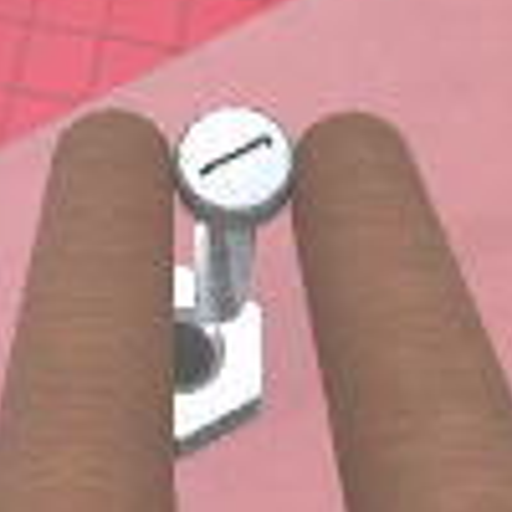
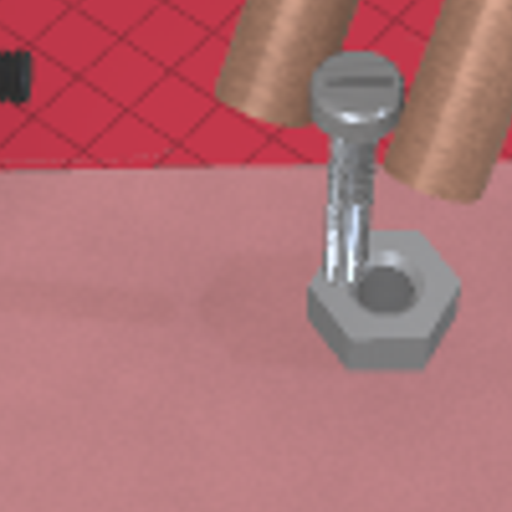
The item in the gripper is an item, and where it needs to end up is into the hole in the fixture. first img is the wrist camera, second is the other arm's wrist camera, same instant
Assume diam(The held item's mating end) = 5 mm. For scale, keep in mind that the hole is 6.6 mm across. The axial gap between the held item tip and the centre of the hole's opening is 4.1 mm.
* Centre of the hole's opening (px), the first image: (179, 350)
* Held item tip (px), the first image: (219, 300)
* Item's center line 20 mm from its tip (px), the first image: (229, 215)
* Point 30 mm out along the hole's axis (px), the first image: (183, 216)
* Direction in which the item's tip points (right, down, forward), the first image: [-0.01, 0.40, 0.92]
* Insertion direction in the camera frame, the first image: [0.00, 0.42, 0.91]
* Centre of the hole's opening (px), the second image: (385, 283)
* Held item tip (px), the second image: (344, 270)
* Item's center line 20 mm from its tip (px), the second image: (353, 155)
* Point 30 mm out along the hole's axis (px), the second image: (401, 114)
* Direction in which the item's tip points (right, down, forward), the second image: [-0.01, 0.55, 0.84]
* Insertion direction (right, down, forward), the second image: [0.00, 0.52, 0.85]
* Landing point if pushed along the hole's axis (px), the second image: (343, 291)
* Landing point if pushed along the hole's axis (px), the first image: (217, 317)

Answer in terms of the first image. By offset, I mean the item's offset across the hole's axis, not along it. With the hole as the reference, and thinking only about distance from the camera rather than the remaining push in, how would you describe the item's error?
Further from the camera than the target

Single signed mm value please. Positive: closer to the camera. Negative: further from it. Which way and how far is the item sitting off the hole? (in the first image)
-3.5
